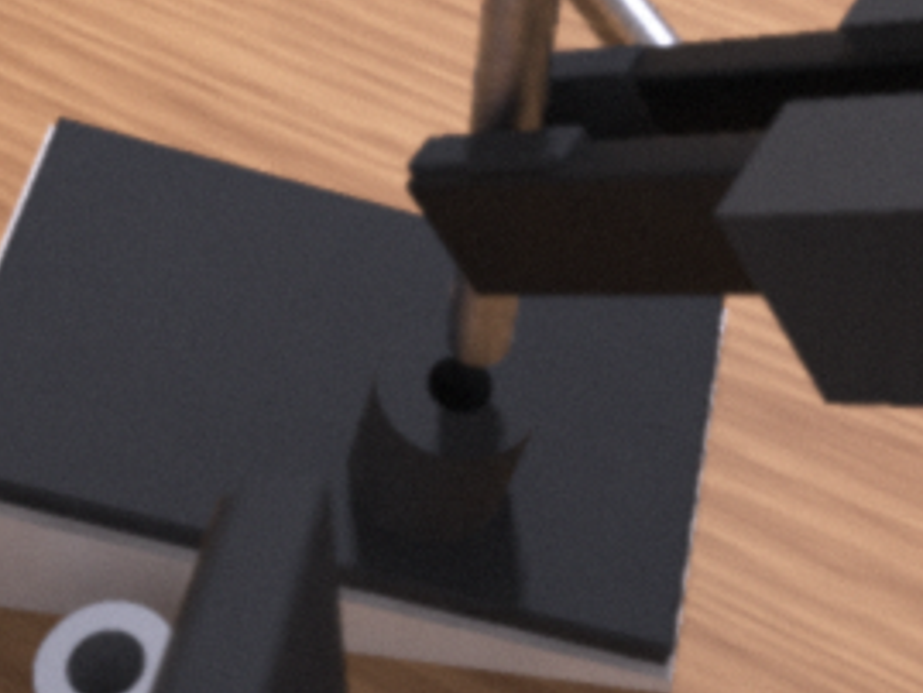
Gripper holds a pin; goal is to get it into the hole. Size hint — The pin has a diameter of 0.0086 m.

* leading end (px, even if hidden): (478, 340)
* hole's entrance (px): (460, 384)
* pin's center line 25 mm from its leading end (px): (493, 227)
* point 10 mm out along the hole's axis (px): (475, 344)
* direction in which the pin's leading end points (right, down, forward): [-0.16, 0.63, 0.76]
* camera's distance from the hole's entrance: 30.8 cm
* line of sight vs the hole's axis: 33 deg
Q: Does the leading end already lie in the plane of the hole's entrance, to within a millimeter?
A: no
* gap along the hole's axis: 9.2 mm
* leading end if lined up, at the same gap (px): (473, 348)
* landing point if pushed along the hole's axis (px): (465, 376)
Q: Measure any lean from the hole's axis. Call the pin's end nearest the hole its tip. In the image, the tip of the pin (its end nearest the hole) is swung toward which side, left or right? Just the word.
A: right
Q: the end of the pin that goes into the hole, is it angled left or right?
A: right
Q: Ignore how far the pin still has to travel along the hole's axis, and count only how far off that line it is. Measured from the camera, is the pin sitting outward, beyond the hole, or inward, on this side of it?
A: Outward
